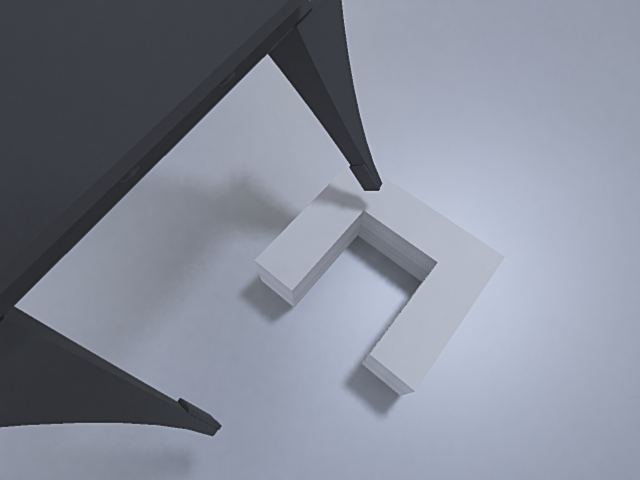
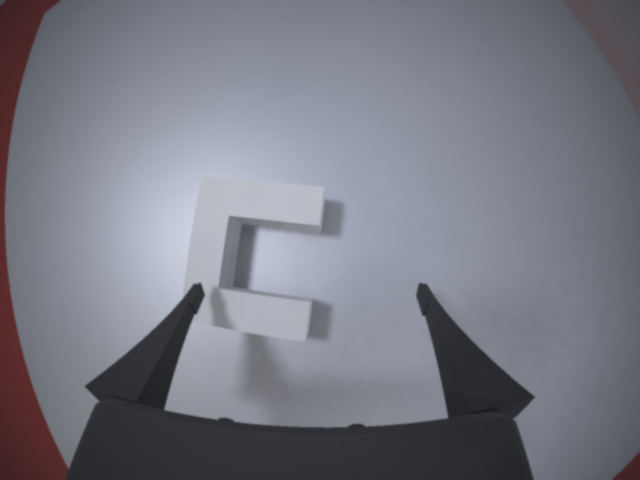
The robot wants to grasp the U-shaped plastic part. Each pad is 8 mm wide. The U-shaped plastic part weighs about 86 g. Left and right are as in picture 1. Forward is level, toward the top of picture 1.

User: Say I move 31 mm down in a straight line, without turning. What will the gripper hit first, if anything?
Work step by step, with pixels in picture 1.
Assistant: Path of the gripper's tip: (304, 290) to (305, 311)
Height above the table: 35 mm to 4 mm
After 7 mm, a finger hits the U-shaped plastic part at (363, 198).
Answer: The U-shaped plastic part
